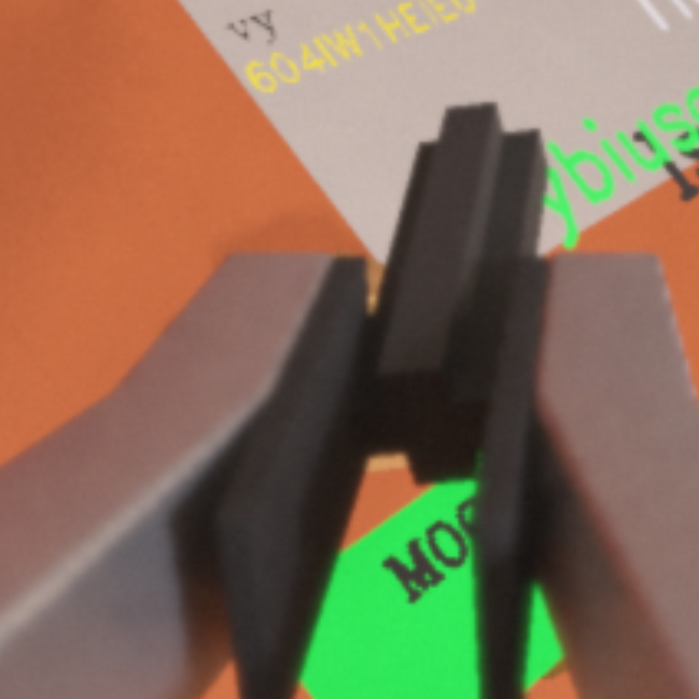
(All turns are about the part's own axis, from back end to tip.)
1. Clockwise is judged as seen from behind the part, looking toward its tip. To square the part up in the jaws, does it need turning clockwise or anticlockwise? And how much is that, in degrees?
clockwise, 9°

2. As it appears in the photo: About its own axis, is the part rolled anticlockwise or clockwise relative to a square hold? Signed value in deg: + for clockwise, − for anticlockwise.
-9
